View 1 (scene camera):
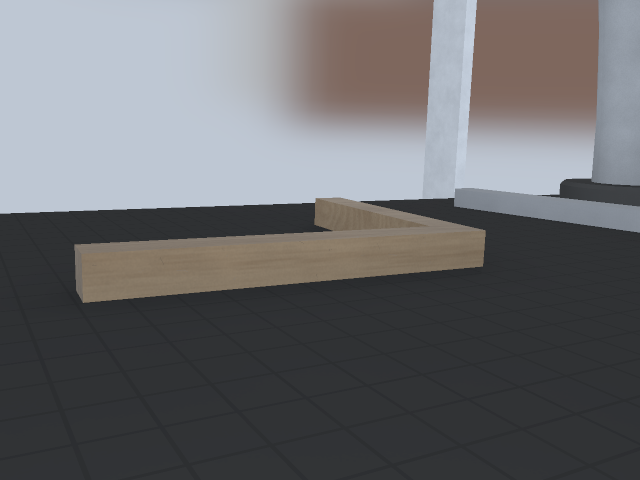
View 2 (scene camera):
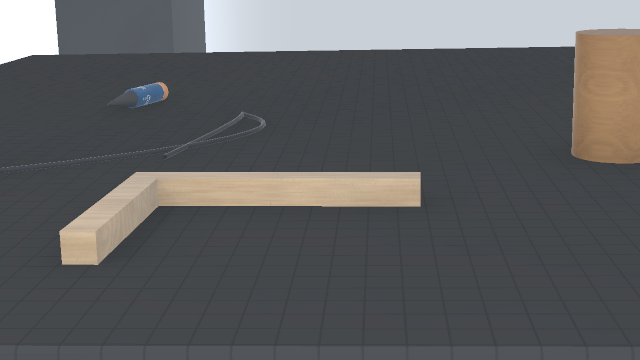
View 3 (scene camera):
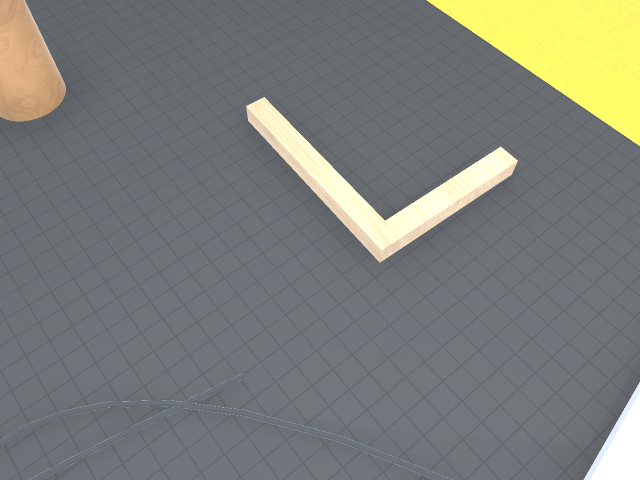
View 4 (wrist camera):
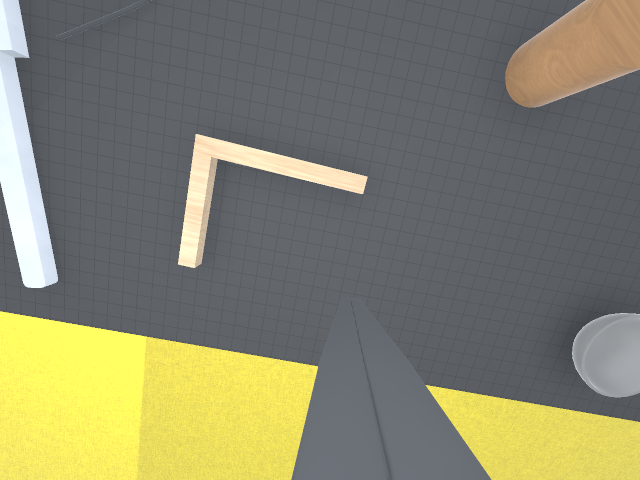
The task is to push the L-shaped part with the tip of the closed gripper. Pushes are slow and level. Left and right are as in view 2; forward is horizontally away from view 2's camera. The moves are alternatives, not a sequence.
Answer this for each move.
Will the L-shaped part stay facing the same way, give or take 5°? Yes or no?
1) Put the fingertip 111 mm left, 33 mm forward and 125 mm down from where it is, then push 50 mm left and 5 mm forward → No
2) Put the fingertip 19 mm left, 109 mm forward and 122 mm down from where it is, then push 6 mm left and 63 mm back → No
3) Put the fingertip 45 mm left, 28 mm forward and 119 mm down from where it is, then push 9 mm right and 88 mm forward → No
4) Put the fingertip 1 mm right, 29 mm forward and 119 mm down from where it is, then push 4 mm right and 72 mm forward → No
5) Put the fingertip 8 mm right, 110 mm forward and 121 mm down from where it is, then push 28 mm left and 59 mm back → No
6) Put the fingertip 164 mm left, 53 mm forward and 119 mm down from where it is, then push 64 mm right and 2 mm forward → Yes
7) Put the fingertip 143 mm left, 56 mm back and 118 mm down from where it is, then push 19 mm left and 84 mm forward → No
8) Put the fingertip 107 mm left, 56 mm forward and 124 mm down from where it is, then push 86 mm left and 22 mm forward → Yes
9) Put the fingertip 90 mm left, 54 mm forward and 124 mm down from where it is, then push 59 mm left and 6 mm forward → Yes
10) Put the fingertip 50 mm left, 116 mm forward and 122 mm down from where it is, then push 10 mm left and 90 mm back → No
